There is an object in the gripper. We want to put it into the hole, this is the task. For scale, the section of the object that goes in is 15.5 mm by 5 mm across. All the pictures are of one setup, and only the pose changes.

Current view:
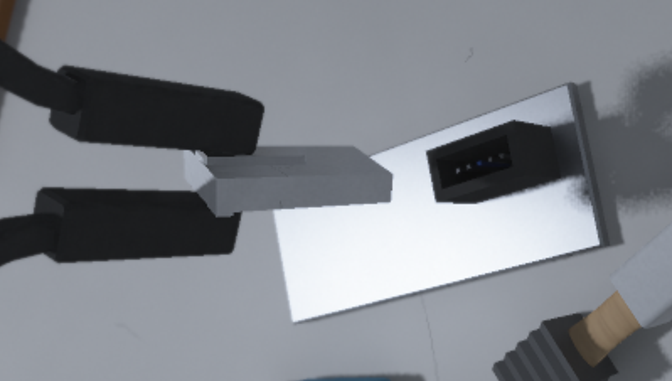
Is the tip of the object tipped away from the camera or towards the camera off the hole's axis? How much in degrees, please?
19° towards
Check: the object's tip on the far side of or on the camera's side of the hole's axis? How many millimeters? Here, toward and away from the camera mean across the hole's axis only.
10.9 mm to the far side
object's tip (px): (372, 173)
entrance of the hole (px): (473, 162)

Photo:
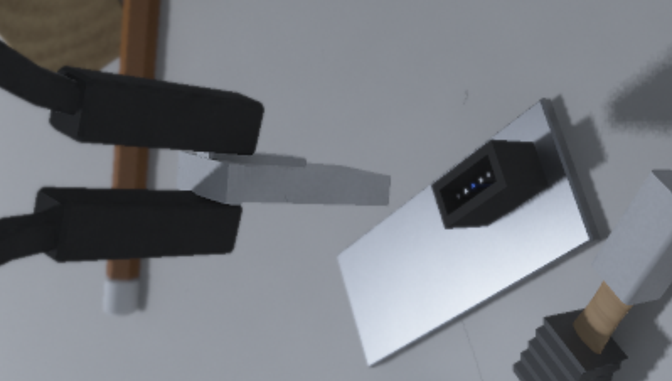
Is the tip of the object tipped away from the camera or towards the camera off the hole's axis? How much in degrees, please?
2° towards
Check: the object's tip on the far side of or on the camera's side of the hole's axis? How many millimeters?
0.1 mm to the camera's side
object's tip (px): (365, 185)
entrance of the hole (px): (467, 185)

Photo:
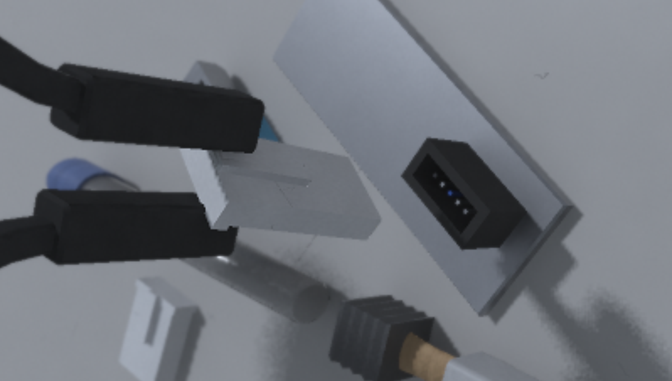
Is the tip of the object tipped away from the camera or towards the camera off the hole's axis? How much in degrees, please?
7° towards
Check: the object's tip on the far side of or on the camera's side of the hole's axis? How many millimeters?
5.6 mm to the far side
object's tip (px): (359, 198)
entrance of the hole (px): (444, 193)

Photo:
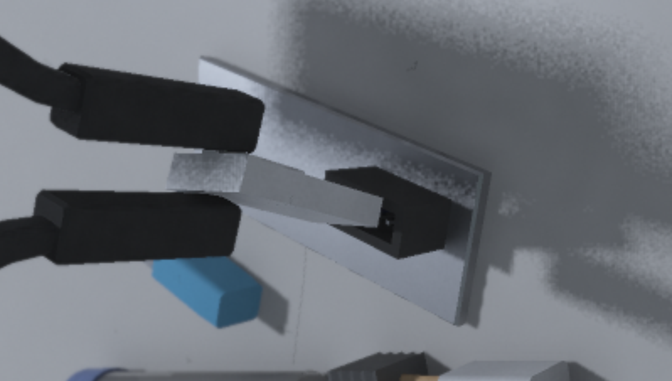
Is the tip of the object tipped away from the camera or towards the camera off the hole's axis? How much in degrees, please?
4° away
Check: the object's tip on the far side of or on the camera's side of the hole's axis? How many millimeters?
1.6 mm to the camera's side
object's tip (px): (348, 211)
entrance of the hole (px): (361, 214)

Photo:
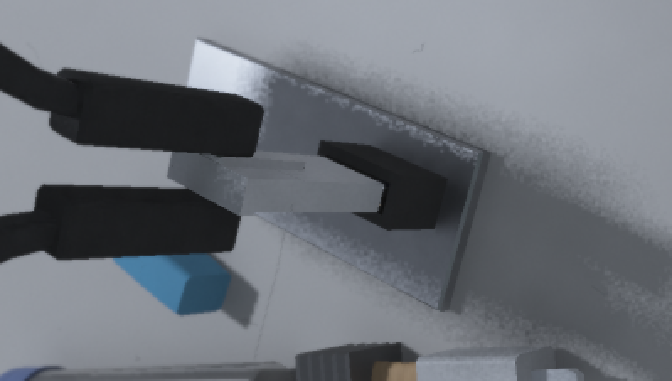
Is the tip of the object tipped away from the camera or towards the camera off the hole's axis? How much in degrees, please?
0°
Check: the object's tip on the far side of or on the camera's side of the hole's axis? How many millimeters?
0.0 mm
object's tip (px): (350, 184)
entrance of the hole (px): (353, 184)

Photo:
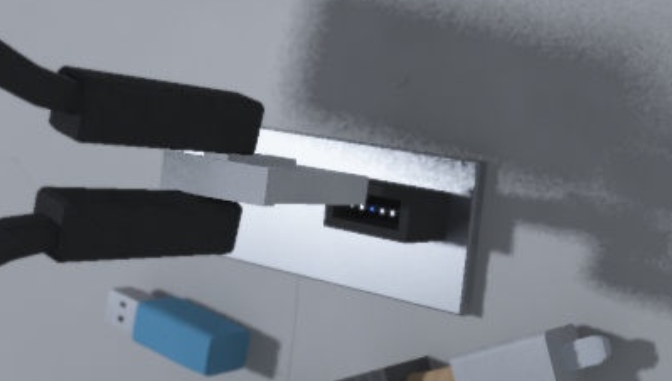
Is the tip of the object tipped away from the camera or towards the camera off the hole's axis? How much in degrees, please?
11° away
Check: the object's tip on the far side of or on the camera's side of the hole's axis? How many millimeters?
0.8 mm to the camera's side
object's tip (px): (328, 183)
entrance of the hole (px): (365, 209)

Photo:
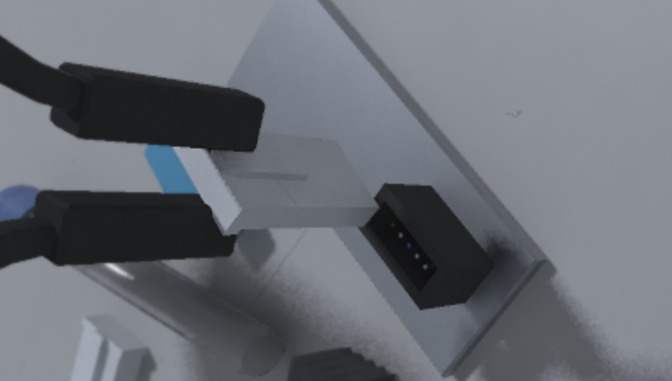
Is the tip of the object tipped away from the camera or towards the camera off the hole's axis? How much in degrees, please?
0°
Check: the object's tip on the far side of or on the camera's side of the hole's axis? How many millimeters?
11.5 mm to the far side
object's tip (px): (350, 183)
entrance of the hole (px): (401, 245)

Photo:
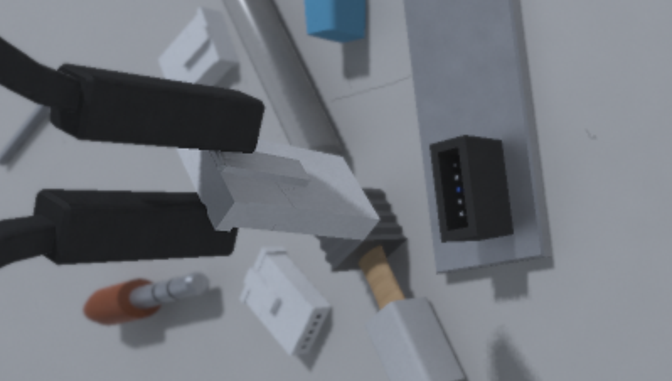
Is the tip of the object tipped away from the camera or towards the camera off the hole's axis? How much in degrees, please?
1° towards
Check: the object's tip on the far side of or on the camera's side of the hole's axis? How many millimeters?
0.6 mm to the camera's side
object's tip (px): (354, 198)
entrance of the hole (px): (452, 189)
